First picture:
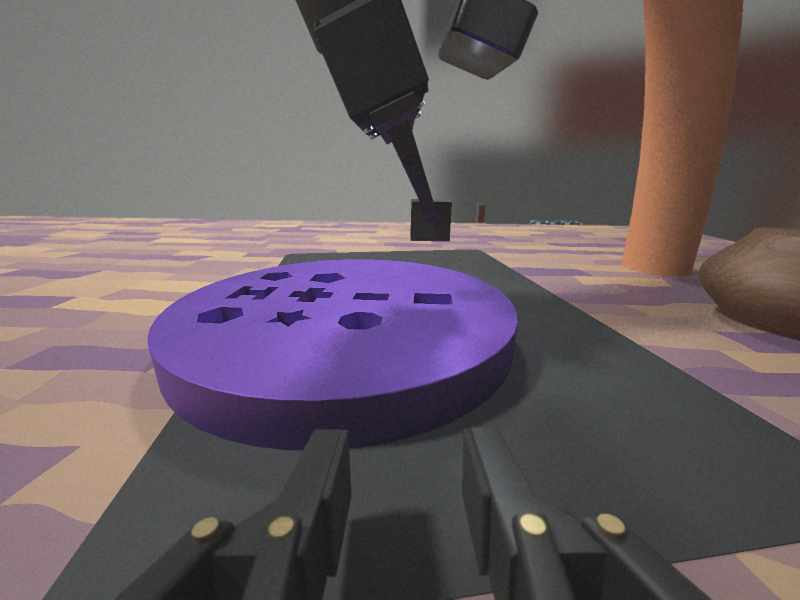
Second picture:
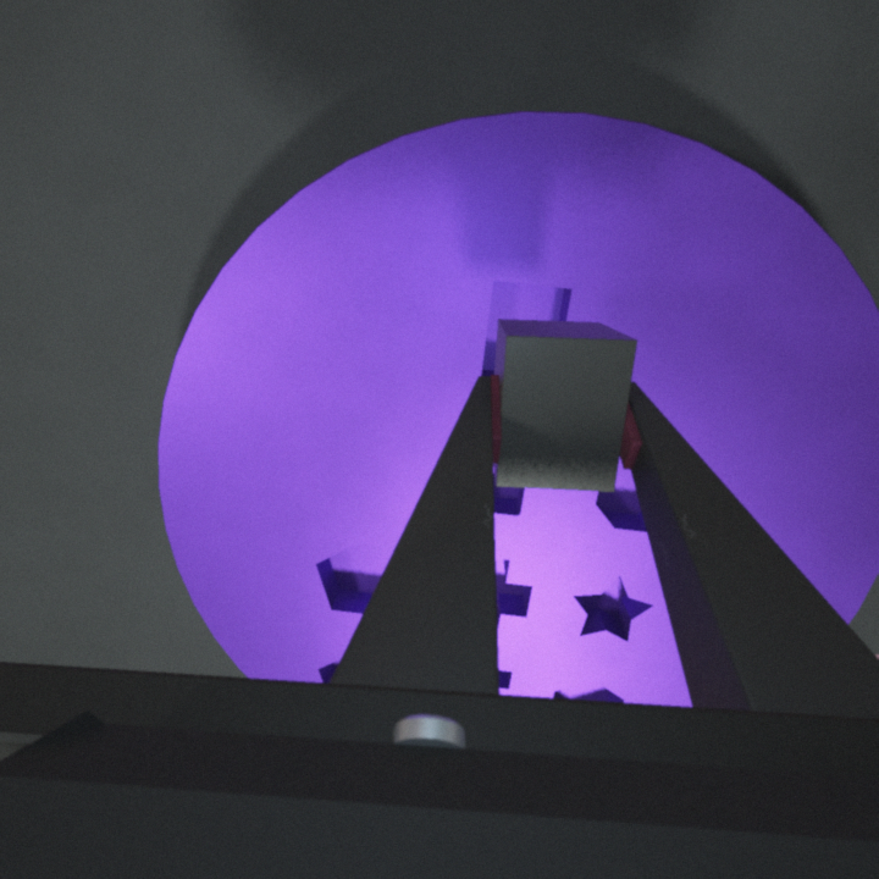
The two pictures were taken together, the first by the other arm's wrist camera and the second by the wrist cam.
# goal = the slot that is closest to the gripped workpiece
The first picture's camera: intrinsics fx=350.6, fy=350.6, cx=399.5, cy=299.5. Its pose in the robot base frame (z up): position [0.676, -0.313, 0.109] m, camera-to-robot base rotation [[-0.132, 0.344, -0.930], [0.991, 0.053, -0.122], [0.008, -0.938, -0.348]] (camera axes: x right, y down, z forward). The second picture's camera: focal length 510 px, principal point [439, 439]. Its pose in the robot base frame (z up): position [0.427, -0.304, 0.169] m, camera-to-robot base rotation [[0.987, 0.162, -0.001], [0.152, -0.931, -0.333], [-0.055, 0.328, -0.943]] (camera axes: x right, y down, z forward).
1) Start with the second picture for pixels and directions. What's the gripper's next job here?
Roll the gripped workpiece 4.1° clockwise, as seen from its tail end. Move the gripped workpiece 0.7 mm to the right and 4.1 mm toward the top of the picture. Then guide it straight in.
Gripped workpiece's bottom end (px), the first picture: [429, 238]
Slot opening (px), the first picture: [432, 298]
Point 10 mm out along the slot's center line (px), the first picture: [433, 285]
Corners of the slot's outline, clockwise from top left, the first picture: [414, 293], [451, 294], [452, 304], [413, 303]
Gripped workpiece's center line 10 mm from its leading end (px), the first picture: [429, 223]
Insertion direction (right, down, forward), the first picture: [-0.01, 0.94, 0.35]
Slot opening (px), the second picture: [525, 334]
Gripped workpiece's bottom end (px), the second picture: [542, 383]
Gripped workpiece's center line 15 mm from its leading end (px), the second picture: [553, 402]
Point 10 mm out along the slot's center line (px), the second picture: [529, 339]
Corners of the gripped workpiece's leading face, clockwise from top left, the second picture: [497, 318], [598, 322], [583, 443], [490, 439]
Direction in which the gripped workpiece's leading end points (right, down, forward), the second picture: [0.05, -0.33, 0.94]
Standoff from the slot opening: 41.9 mm
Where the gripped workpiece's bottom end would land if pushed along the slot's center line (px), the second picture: [521, 349]
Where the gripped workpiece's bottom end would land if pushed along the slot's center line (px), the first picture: [426, 298]
